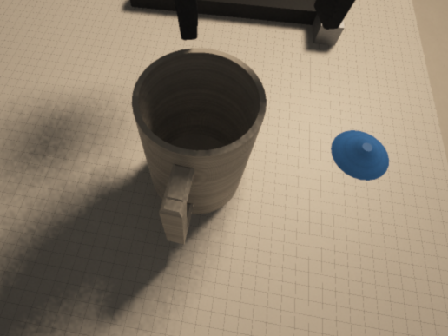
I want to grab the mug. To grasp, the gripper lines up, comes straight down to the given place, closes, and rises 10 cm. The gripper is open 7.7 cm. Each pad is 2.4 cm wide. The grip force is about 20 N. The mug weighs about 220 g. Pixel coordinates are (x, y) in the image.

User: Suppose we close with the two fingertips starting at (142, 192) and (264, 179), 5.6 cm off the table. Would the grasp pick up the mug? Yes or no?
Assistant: Yes
